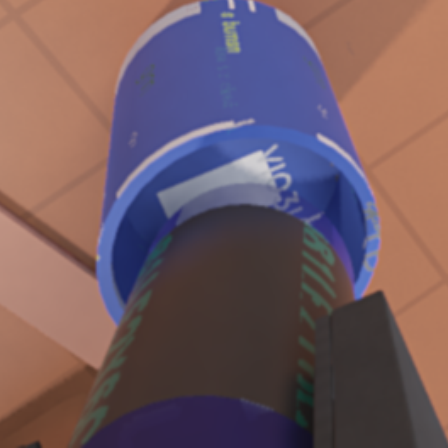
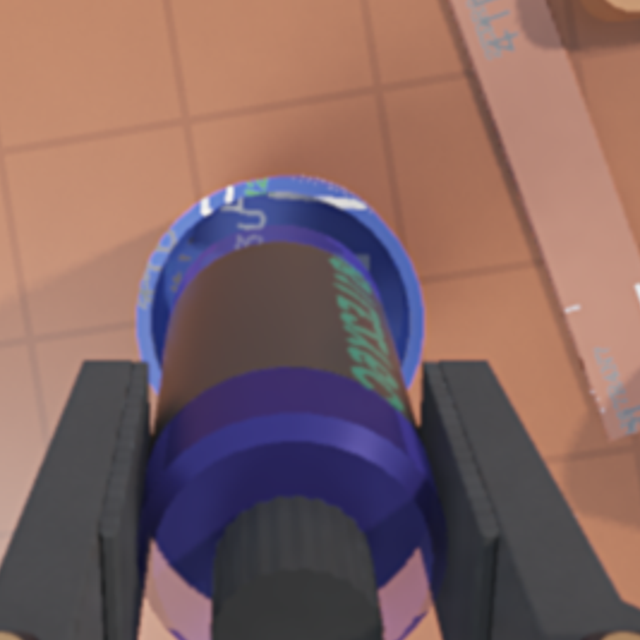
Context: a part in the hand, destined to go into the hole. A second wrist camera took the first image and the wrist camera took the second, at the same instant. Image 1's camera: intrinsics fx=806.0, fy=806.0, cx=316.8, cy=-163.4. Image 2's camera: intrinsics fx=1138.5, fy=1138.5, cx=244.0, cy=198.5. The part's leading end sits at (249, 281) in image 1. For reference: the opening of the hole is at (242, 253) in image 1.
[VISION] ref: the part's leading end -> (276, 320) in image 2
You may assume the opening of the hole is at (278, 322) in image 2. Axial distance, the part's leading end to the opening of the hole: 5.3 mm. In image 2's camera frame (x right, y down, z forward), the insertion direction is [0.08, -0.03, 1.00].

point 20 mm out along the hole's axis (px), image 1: (256, 354)
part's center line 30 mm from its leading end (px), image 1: (227, 417)
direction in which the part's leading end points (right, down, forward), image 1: [0.00, 0.01, 1.00]
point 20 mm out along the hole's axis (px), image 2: (271, 341)
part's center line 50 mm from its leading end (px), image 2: (287, 496)
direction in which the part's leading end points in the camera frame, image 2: [0.00, -0.30, 0.95]
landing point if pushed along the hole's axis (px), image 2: (278, 315)
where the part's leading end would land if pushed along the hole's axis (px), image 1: (246, 258)
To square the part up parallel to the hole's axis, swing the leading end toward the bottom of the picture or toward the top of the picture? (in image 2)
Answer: down
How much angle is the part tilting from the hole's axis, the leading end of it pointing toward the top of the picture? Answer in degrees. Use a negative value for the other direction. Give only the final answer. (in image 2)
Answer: 16
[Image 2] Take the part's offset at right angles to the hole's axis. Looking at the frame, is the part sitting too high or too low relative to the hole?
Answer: Too high
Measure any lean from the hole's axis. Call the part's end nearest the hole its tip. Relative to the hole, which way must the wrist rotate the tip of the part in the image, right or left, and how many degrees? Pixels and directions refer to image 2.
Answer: Right, 4 degrees
